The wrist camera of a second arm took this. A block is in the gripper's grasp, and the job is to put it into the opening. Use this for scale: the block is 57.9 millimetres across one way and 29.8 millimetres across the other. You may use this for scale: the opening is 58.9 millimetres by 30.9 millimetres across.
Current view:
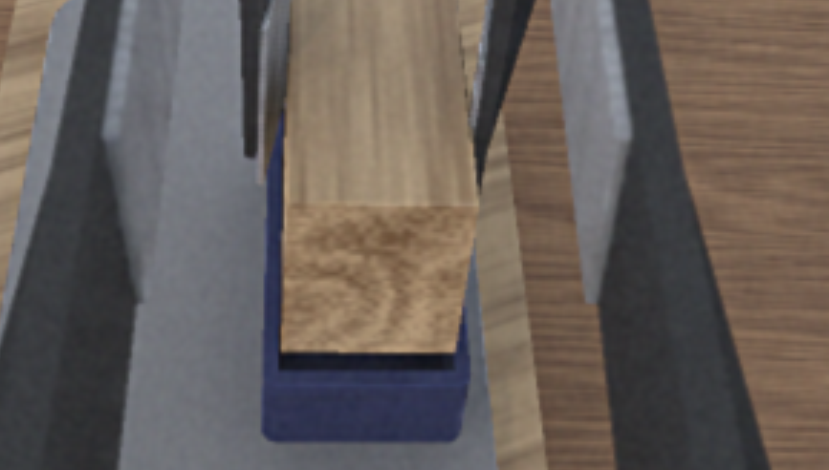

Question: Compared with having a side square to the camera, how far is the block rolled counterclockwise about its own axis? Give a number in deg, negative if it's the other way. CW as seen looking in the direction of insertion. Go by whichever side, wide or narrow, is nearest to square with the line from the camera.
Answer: 6
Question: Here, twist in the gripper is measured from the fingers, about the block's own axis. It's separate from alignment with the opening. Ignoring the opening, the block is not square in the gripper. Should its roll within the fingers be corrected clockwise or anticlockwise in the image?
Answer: Clockwise
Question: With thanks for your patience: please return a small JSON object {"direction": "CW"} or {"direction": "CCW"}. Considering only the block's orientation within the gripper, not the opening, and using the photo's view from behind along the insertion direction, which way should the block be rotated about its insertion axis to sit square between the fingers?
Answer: {"direction": "CW"}
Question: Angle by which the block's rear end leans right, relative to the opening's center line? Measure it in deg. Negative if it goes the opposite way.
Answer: 0
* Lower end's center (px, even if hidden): (363, 214)
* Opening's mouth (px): (362, 229)
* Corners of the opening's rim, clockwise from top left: (282, 107), (434, 109), (455, 371), (278, 370)
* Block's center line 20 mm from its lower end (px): (369, 145)
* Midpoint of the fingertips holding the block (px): (368, 151)
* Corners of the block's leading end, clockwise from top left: (287, 96), (431, 98), (451, 351), (284, 350)
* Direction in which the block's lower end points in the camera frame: [-0.06, 0.77, 0.64]
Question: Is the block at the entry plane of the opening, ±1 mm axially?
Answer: No
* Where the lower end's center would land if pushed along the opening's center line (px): (362, 229)
